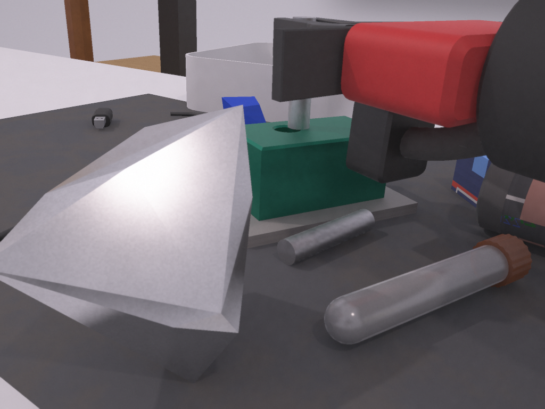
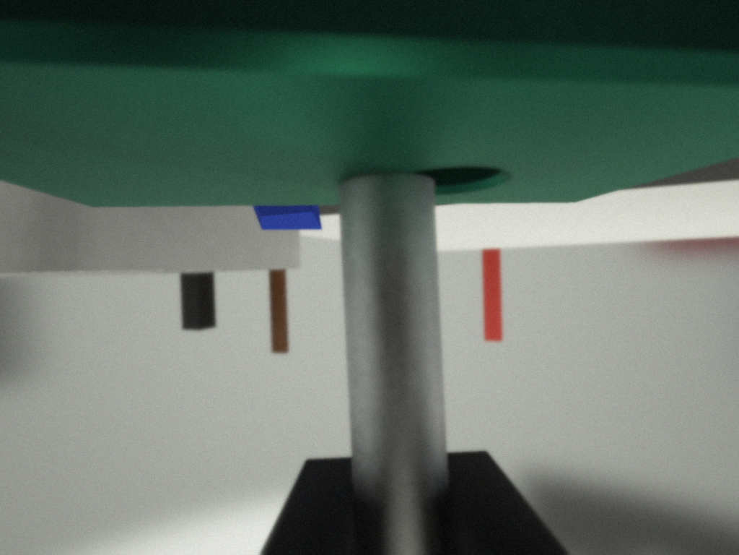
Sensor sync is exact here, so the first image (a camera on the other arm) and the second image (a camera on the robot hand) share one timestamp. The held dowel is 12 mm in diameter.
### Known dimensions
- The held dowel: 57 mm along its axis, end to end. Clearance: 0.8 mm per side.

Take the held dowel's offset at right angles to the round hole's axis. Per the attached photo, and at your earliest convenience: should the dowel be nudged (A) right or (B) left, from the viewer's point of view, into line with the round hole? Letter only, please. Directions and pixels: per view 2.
A

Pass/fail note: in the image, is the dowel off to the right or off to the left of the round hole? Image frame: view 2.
Off to the left

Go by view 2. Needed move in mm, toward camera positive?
-1.4 mm

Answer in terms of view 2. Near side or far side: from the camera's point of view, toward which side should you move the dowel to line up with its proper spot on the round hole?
Far side
